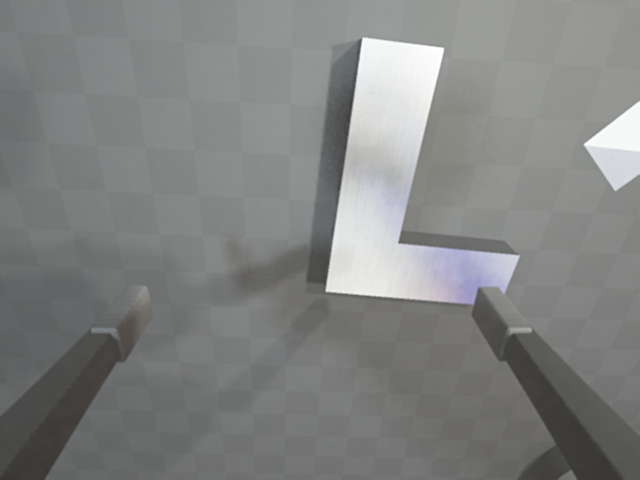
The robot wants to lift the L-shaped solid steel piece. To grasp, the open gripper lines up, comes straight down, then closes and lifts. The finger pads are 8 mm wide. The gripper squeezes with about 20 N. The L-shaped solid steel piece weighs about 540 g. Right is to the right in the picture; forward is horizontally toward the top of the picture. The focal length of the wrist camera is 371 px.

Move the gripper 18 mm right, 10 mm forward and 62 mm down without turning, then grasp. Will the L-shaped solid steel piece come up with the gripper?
Yes.

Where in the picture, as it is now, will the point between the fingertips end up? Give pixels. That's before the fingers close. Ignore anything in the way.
[354, 196]

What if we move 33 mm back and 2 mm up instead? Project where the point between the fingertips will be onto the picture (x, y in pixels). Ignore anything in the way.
[314, 387]

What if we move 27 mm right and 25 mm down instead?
[388, 259]

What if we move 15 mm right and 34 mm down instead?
[352, 247]

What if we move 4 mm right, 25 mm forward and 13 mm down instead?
[328, 206]

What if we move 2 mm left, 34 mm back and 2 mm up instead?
[308, 387]

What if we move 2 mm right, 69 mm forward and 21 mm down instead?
[320, 40]

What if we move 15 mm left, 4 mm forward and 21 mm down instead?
[269, 254]
